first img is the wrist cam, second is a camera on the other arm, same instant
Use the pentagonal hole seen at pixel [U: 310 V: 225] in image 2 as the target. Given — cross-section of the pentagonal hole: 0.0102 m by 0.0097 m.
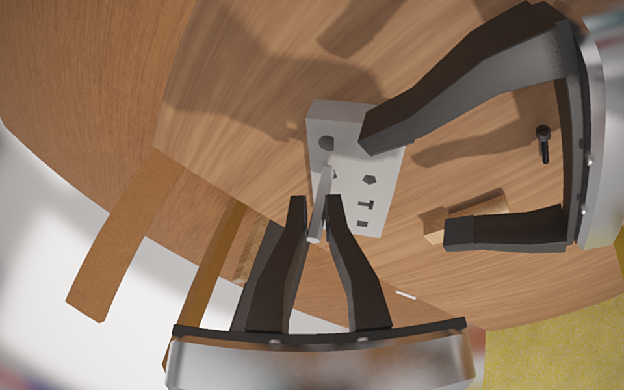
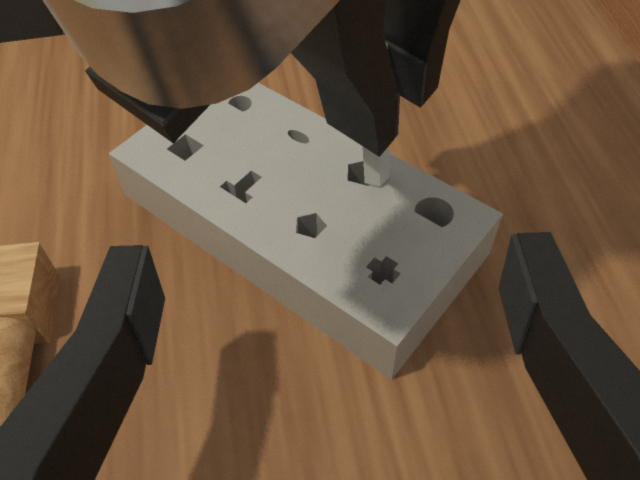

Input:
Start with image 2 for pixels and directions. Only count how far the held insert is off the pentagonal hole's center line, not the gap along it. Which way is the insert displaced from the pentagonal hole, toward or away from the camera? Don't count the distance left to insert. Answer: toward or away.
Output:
away
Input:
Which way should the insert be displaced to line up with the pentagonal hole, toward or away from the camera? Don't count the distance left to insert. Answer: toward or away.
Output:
toward
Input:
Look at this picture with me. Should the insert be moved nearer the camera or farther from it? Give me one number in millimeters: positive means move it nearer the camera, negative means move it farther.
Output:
+20.1 mm
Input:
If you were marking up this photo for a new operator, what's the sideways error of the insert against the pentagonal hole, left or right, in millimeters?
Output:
Right, 21.1 mm
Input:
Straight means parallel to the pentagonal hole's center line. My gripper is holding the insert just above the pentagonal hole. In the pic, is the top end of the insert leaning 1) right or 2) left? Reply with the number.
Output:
2
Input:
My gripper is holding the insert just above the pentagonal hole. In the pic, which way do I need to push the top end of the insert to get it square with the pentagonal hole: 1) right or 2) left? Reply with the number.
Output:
1
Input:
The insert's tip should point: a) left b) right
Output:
a
